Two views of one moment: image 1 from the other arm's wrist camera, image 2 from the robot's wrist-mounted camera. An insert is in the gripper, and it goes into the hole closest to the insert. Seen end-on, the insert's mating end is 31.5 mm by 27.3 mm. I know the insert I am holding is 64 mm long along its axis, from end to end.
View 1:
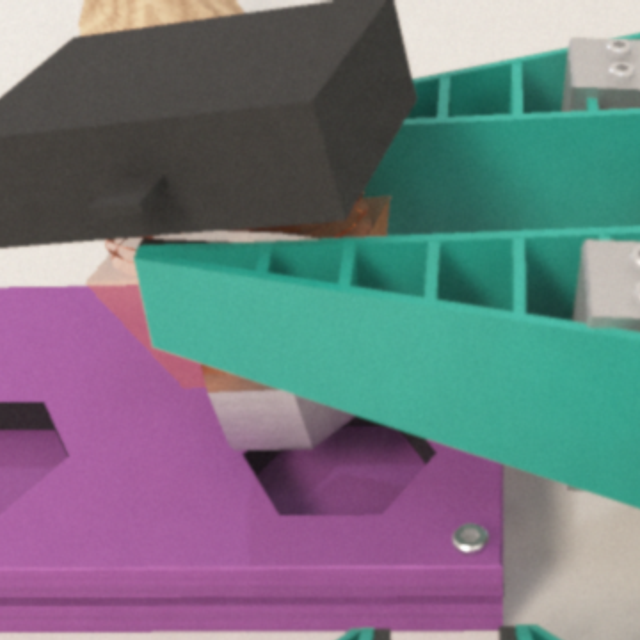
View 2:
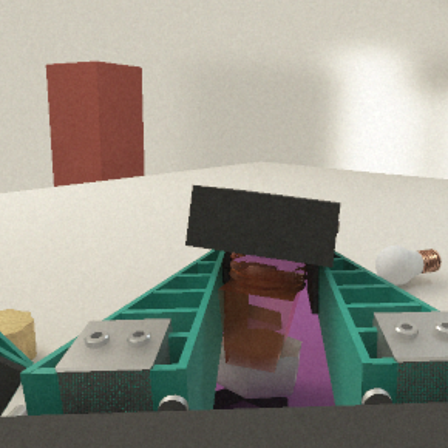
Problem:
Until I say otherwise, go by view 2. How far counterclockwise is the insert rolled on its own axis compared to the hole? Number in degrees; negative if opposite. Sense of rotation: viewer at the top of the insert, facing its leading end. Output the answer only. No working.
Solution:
-10
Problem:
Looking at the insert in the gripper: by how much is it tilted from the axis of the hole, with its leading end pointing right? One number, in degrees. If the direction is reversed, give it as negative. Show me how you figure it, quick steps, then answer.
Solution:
Leading end at (255, 379)
50 mm back along its center line: (274, 235)
If it were straight, that would be at (258, 238)
The difference has a component of 16.2 px right
At about 3.02 px/mm, that's 16.2 / 3.02 = 5.4 mm
Its top leans asin(5.4 / 50) = 6° that way, so its leading end points left
=> -6
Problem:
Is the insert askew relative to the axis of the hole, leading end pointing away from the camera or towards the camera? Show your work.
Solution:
If it were straight, the insert would be seen about 57° from end-on
It's seen about 67° from end-on
Its top leans 67 - 57 = 10° away from the camera, so its leading end points towards the camera
=> Towards
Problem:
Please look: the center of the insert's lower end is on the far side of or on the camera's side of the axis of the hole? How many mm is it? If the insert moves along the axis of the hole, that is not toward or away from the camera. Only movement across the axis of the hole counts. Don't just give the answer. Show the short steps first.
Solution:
View 2: leading end at (255, 379), hole at (241, 414)
View 1: leading end at (296, 405), hole at (339, 453)
Let g be the gap along the axis, d the offset away from view 2's camera, and s the offset to the right in view 2
s ≈ 4.7 mm
In view 2 it looks 10.8 mm out along the axis: 0.81 g + 0.59 d - 0.01 s = 10.8
In view 1 it looks -6.4 mm across the axis (right is positive): -0.98 d + 0.18 s = -6.4
Solving: g = 8.0 mm, d = 7.4 mm
=> 7.4 mm to the far side
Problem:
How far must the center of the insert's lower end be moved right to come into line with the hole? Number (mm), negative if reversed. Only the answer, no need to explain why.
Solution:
-4.7
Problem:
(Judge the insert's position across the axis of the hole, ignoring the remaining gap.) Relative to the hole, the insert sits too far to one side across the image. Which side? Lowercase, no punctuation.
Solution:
right
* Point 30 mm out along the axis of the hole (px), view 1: (319, 324)
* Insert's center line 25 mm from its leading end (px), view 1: (255, 288)
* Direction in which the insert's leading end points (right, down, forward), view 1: [0.19, 0.75, 0.63]
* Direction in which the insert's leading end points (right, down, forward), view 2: [-0.13, 0.99, 0.02]
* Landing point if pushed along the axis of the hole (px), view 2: (255, 400)
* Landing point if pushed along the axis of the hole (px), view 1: (302, 437)
